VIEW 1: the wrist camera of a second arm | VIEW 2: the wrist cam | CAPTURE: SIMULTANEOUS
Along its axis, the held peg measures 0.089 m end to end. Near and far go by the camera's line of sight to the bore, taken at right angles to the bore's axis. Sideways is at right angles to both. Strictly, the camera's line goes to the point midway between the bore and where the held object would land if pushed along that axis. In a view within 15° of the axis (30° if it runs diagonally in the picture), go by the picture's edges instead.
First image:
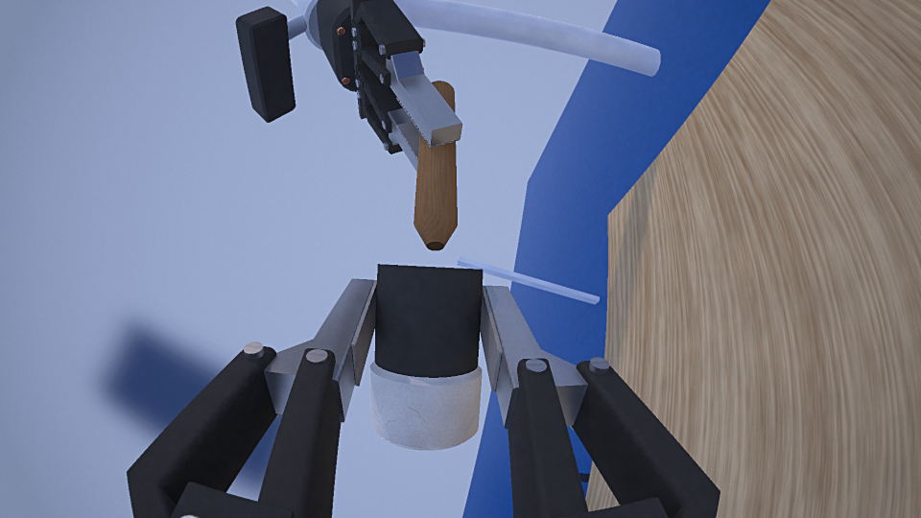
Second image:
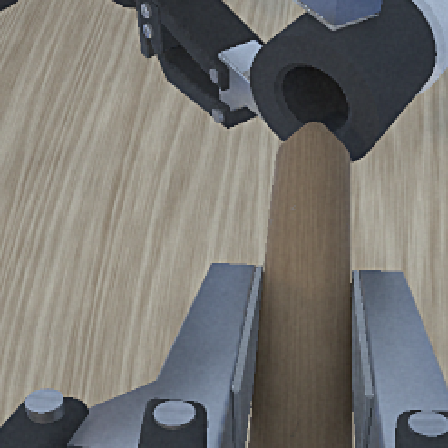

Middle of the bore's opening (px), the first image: (430, 266)
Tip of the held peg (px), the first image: (435, 246)
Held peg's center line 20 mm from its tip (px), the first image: (436, 199)
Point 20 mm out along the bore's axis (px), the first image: (433, 204)
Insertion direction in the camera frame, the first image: [-0.05, 1.00, -0.02]
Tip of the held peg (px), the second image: (314, 132)
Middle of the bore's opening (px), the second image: (311, 103)
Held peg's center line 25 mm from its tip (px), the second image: (309, 218)
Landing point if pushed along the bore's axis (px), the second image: (330, 115)
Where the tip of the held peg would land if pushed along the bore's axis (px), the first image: (434, 266)

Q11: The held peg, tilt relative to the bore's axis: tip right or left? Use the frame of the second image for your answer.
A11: Left

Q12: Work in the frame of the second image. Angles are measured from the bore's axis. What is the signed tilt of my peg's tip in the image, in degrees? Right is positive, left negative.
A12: -24°

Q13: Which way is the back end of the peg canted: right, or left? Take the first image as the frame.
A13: It's canted left.

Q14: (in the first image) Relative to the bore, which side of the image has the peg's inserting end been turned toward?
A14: Right
